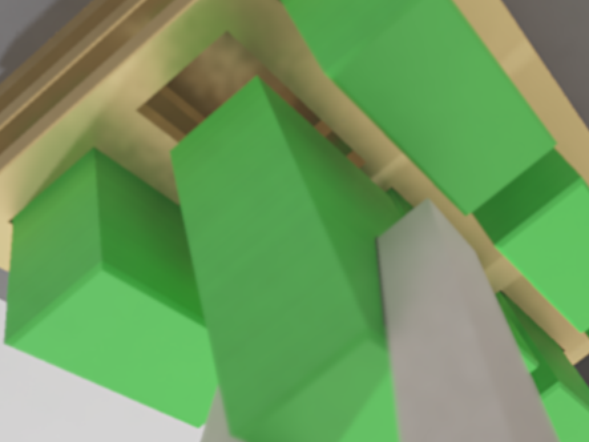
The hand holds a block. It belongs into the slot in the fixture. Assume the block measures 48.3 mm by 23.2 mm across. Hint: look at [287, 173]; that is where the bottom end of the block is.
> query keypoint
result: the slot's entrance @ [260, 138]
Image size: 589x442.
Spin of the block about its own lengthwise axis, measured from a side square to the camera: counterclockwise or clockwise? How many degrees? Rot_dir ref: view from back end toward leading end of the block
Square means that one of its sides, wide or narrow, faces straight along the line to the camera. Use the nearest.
22° counterclockwise
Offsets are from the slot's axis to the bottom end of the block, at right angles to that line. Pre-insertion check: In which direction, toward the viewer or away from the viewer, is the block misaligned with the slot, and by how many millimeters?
Away from the viewer, 6.4 mm
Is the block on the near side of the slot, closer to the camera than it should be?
No
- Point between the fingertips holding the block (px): [347, 304]
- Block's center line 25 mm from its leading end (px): [321, 252]
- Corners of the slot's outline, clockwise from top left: [135, 110], [227, 30], [366, 162], [288, 226]
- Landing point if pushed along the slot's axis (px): [280, 155]
